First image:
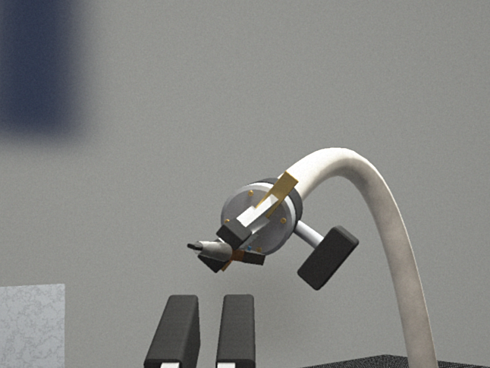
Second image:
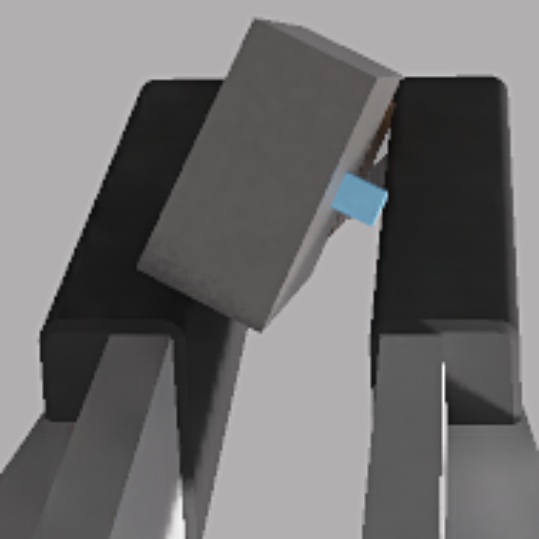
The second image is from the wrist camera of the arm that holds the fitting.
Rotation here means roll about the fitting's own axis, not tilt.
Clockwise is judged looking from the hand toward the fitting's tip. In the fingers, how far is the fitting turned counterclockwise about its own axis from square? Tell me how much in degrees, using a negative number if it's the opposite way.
-26.1
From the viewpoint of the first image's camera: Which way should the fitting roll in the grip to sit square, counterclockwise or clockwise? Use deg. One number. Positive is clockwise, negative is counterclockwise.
+26.1
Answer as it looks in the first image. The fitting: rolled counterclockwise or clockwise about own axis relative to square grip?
counterclockwise
